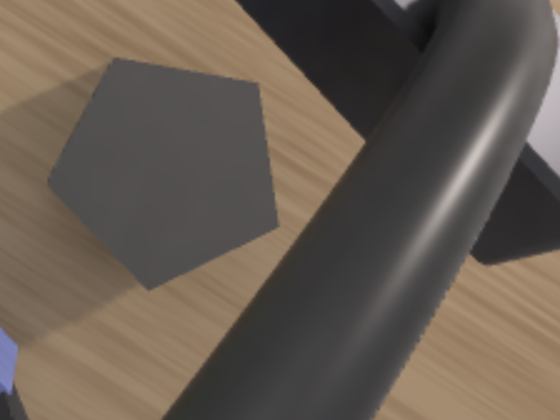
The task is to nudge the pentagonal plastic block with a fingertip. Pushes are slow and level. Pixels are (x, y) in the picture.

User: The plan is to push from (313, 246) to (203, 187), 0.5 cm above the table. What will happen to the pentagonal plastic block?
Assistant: It slides along with almost no turn.
